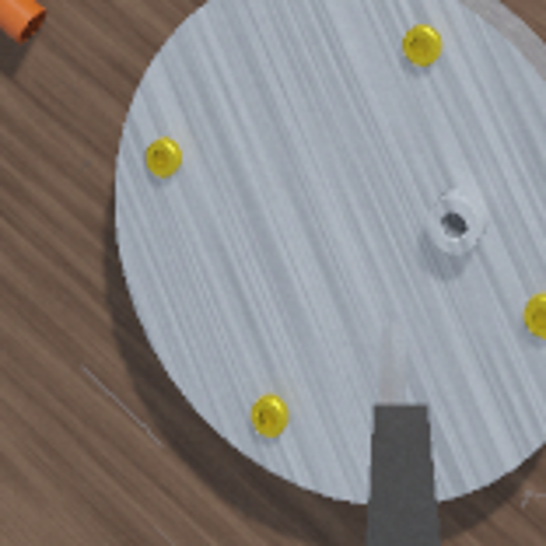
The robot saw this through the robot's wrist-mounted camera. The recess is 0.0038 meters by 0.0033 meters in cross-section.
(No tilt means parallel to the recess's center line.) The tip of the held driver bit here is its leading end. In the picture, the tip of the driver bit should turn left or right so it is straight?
right

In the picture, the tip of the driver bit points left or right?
left

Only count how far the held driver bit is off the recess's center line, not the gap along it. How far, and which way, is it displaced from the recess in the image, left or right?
1.8 mm right

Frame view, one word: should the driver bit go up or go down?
up

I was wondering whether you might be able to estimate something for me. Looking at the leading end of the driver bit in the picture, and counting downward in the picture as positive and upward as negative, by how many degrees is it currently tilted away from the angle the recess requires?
+3°

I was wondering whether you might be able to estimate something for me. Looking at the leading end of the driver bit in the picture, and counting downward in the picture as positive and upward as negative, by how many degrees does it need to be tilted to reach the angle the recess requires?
-3°

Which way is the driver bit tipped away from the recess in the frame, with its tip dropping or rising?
dropping
